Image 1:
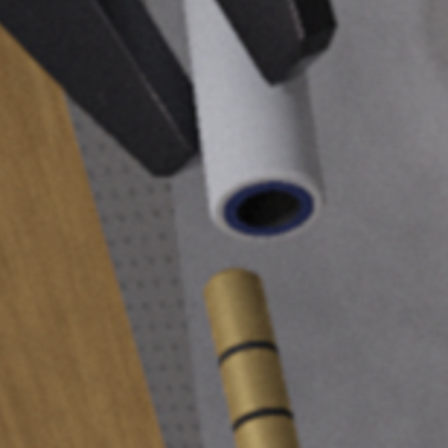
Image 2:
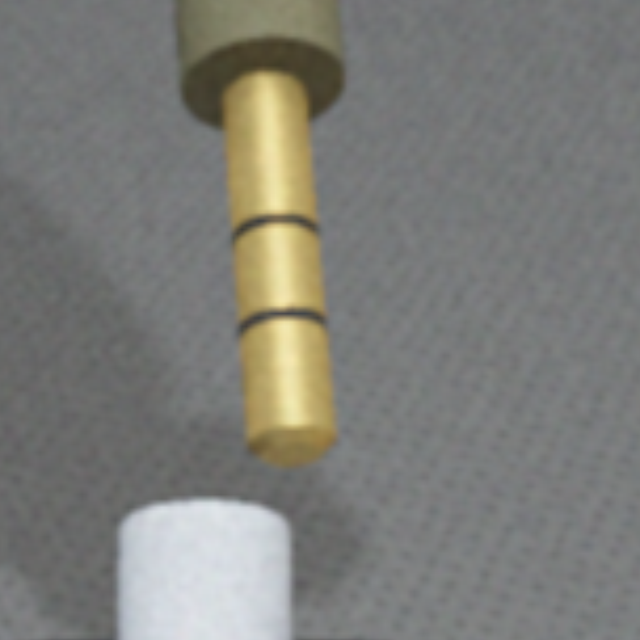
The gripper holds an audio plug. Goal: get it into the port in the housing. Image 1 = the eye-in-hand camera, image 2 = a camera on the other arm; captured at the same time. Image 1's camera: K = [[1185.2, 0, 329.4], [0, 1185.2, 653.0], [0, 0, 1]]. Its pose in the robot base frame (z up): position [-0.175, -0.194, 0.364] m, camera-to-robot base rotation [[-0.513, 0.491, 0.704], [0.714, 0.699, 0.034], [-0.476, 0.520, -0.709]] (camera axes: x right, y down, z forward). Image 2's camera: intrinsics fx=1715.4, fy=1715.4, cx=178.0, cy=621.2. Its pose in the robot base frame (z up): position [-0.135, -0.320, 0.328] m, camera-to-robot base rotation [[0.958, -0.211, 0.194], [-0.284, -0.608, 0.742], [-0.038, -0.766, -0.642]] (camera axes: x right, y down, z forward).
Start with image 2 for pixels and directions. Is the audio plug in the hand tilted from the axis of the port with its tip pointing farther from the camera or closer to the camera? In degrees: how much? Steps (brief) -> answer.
Tip at (292, 455)
30 mm back along its center line: (262, 87)
If it were straight, that would be at (286, 73)
The difference has a component of 12.5 px farther from the camera
At about 7.14 px/mm, that's 12.5 / 7.14 = 1.8 mm
Its rear end leans asin(1.8 / 30) = 3° that way, so its tip points closer to the camera
So: closer, 3 degrees

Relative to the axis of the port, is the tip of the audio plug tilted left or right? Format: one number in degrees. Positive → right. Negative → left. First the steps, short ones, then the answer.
Tip at (292, 455)
30 mm back along its center line: (262, 87)
If it were straight, that would be at (286, 73)
The difference has a component of 23.5 px left
At about 13.31 px/mm, that's 23.5 / 13.31 = 1.8 mm
Its rear end leans asin(1.8 / 30) = 3° that way, so its tip points right
So: 3

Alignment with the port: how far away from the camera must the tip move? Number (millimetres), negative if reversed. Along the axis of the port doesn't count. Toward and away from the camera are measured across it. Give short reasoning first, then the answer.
Image 2: tip at (292, 455), port at (204, 525)
Image 1: tip at (231, 279), port at (268, 209)
Let g be the gap along the axis, d the offset away from image 2's camera, and s the offset to the right in image 2
s ≈ 6.3 mm
In image 2 it looks 4.9 mm out along the axis: 0.96 g - 0.28 d + 0.01 s = 4.9
In image 1 it looks -4.9 mm across the axis (right is positive): 0.68 d - 0.73 s = -4.9
Solving: g = 4.9 mm, d = -0.4 mm
So: 0.4

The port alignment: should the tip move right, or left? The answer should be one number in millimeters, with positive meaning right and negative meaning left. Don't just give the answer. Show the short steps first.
Tip at (292, 455), port at (204, 525)
Gap along the axis ≈ 5.0 mm
Pushed straight in, it lands at (293, 522)
Its miss has a component of 89.6 px right
Scale that way ≈ 14.25 px/mm
Offset = 89.6 / 14.25 = 6.3 mm
So: -6.3

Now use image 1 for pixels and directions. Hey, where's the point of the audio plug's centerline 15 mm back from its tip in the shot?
(260, 408)

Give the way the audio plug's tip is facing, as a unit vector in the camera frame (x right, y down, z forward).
[-0.21, -0.95, 0.22]

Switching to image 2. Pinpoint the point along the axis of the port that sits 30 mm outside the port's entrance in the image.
(202, 138)

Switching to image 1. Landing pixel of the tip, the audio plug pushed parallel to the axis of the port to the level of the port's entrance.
(226, 237)

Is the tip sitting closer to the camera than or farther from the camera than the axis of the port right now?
farther
